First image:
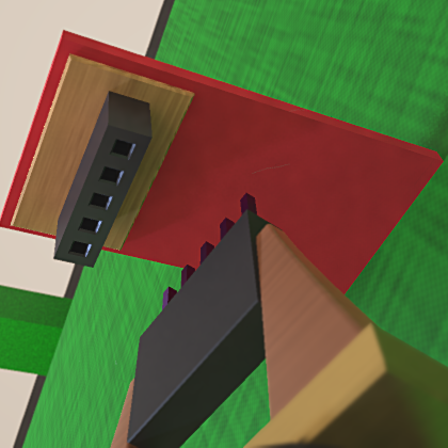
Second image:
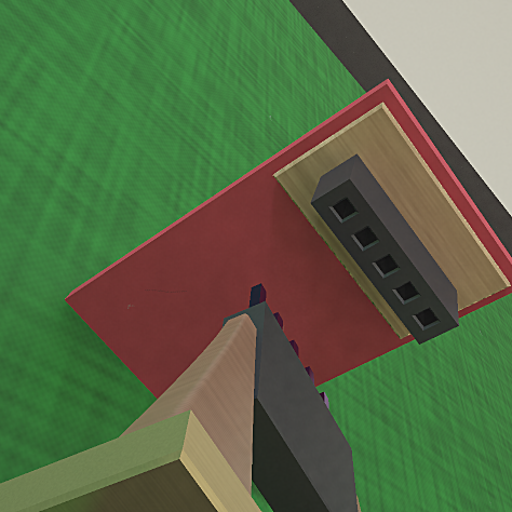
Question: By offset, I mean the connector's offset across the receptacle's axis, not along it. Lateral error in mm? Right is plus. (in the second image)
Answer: -16 mm
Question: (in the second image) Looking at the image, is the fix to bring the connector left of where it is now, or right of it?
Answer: The fix is to bring it right.
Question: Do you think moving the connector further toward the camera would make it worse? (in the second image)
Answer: No
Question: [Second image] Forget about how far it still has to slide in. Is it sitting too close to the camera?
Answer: No
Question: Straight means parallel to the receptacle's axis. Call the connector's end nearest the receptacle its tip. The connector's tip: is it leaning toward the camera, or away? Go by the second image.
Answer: away
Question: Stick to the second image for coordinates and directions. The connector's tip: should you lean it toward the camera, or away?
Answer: toward
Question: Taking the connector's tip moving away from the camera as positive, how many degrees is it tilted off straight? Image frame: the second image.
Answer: 3°
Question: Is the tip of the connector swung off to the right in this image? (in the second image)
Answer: No.
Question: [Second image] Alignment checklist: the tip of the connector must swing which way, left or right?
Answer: right
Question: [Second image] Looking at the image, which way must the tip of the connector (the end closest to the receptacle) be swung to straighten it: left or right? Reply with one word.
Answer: right
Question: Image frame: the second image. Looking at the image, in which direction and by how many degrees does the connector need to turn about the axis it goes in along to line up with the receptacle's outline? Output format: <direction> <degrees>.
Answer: counterclockwise 12
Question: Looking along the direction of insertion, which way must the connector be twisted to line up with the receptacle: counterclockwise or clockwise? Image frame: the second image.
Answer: counterclockwise
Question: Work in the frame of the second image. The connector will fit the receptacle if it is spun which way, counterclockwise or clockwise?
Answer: counterclockwise
